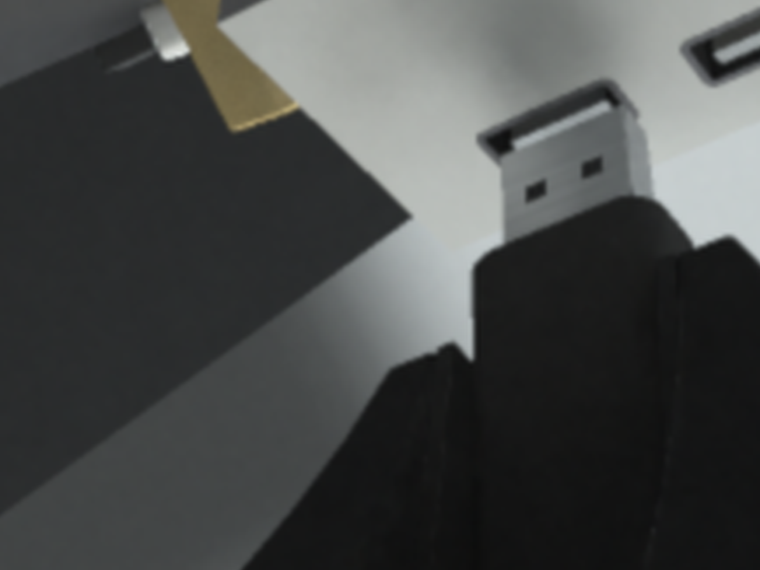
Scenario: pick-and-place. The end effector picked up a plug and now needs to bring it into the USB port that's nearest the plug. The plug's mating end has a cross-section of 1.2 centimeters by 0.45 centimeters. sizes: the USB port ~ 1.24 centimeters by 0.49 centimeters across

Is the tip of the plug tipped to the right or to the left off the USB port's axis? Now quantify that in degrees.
0°

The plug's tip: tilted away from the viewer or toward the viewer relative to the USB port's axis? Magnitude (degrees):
0°

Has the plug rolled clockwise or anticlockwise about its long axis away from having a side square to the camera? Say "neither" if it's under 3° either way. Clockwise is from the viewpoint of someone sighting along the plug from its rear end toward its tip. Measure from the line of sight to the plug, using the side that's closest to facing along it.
anticlockwise

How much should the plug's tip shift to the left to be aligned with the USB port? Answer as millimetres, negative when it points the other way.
1

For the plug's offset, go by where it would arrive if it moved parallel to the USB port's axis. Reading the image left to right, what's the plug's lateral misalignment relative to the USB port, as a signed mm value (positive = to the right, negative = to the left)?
+1 mm

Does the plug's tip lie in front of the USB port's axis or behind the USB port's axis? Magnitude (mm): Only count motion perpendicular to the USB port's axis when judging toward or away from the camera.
1 mm in front

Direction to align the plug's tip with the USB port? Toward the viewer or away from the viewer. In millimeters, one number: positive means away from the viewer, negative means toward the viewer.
1
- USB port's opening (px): (557, 127)
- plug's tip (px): (573, 144)
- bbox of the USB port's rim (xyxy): [482, 83, 632, 169]
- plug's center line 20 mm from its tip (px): (588, 337)
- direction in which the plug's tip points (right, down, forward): [-0.07, -0.69, 0.72]
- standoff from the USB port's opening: 3 mm
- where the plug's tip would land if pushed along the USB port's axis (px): (571, 117)
